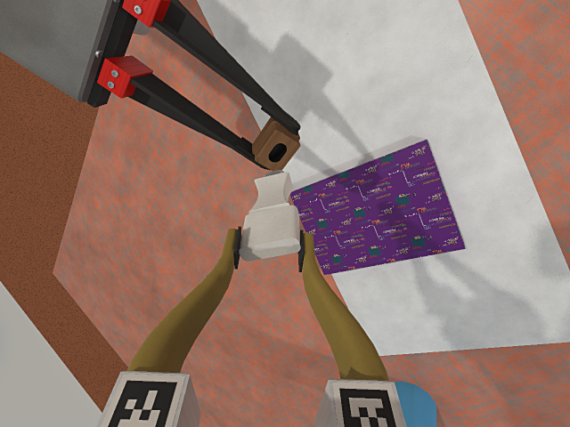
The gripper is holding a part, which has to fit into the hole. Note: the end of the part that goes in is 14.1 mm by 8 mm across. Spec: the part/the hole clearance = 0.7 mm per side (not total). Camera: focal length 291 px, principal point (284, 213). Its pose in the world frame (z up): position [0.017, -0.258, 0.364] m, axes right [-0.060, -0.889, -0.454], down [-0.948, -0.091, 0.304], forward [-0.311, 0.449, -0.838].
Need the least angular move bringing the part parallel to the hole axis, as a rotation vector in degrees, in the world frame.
[6, -3, 1]
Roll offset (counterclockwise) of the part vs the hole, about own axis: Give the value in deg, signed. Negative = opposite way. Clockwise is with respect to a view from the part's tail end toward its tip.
-40
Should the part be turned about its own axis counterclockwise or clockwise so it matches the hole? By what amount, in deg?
40° counterclockwise
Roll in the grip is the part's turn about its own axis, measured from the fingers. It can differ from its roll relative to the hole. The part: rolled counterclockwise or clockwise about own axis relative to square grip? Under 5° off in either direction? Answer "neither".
Counterclockwise
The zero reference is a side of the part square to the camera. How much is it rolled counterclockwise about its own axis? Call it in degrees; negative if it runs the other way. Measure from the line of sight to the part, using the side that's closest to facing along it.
20
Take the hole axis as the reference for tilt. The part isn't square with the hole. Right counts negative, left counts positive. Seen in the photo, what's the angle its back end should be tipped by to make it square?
-6°
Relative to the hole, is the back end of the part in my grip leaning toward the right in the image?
No
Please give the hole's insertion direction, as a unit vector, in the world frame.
[0.35, 0.50, -0.79]
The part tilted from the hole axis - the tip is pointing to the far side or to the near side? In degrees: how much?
2° to the far side
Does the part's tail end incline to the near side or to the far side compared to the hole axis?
Near side
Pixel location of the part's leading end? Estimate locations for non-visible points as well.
(274, 176)
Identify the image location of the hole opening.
(277, 153)
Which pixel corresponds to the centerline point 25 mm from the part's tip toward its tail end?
(273, 199)
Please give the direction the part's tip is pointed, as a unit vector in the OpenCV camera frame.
[0.01, -0.60, 0.80]
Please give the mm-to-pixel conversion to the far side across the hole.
1.3
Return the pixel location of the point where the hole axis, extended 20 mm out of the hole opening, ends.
(280, 167)
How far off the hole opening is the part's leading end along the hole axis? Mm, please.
28 mm
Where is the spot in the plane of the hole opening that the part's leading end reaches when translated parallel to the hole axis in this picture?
(271, 155)
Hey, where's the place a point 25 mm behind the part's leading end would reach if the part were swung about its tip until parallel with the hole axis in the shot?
(278, 200)
